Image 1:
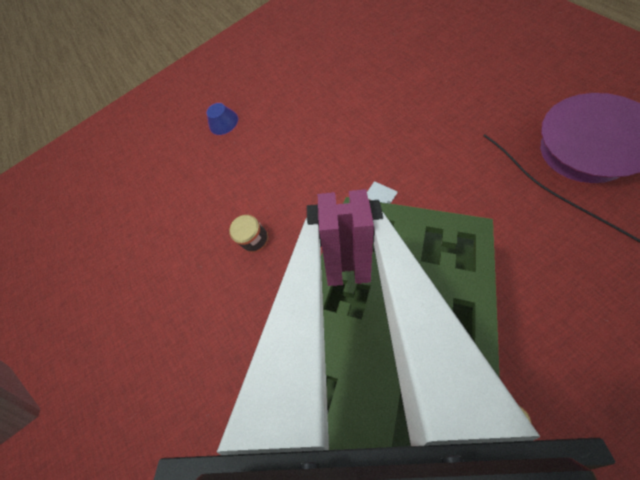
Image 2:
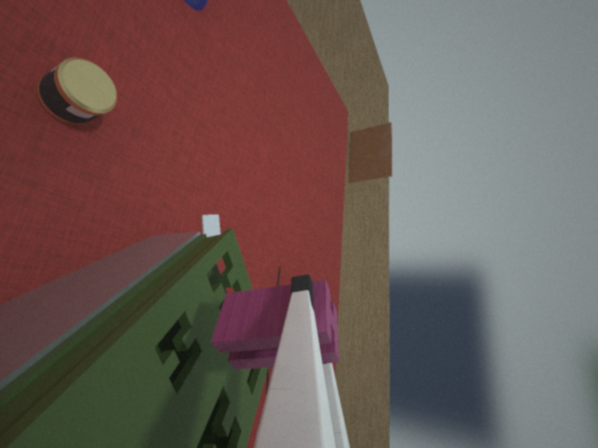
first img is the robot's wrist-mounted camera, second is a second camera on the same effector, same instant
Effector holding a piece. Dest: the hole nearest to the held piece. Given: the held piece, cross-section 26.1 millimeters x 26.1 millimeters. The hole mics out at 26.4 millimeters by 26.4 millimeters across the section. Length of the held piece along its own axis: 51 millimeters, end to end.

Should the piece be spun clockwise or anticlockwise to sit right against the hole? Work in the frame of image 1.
clockwise
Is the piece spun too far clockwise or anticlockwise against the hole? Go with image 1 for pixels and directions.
anticlockwise
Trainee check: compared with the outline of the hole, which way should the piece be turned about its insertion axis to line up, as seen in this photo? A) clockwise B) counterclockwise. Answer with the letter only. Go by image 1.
A
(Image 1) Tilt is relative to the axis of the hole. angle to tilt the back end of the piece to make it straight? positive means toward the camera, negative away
-2.3°
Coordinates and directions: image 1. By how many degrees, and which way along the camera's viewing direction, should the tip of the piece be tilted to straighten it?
2.3° toward the camera
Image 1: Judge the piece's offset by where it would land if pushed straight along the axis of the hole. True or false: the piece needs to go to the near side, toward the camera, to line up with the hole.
True
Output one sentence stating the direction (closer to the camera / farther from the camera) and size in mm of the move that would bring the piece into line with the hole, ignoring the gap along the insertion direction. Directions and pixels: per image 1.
Move it 7.8 mm closer to the camera.
